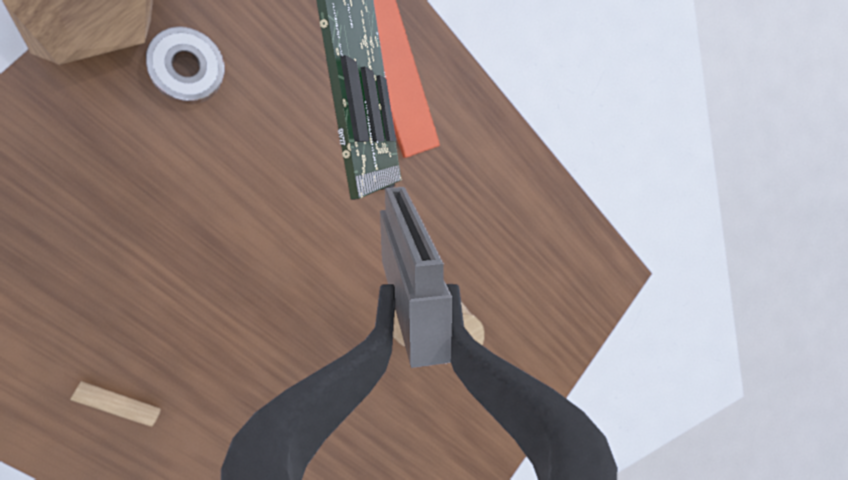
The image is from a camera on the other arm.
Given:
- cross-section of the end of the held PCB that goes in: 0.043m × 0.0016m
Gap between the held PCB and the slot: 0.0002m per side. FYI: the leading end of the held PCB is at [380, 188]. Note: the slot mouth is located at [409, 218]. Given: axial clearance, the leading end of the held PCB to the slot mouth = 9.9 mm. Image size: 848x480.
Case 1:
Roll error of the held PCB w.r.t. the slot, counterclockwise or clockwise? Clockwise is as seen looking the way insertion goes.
clockwise
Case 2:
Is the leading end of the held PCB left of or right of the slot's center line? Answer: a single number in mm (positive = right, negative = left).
-6.2
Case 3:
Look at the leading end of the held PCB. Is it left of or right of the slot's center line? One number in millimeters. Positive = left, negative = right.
6.2
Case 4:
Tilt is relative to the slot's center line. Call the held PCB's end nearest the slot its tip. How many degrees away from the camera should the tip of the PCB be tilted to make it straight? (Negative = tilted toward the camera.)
15°
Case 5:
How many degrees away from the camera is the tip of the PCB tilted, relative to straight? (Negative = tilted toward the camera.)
-15°
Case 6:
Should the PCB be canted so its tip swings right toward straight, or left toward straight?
Left
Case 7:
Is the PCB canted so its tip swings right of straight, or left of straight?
Right
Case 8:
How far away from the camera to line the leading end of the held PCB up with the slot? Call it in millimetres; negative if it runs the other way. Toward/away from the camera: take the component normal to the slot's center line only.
6.7
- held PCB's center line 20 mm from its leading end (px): [365, 94]
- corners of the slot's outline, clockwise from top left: [392, 189], [399, 188], [432, 258], [422, 259]
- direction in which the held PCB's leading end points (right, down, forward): [0.15, 0.97, 0.17]
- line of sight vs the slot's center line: 68°
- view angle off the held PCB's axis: 87°
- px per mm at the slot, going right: 4.2
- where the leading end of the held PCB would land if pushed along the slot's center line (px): [382, 230]
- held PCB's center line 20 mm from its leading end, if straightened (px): [376, 94]
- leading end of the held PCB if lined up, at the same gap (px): [408, 178]
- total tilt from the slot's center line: 17°
